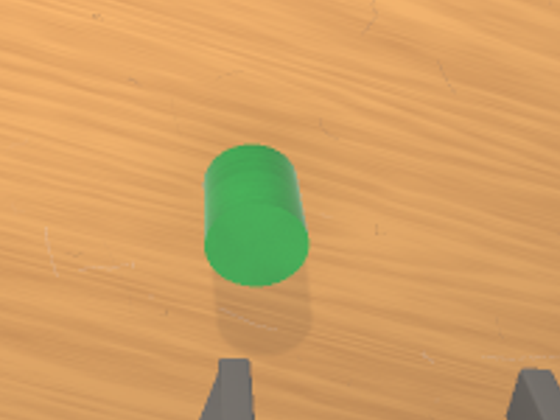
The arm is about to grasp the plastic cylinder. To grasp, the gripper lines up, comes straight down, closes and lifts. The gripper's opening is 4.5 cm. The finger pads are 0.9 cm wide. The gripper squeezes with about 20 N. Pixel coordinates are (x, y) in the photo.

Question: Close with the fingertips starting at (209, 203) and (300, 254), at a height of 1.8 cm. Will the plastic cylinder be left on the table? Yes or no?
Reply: Yes
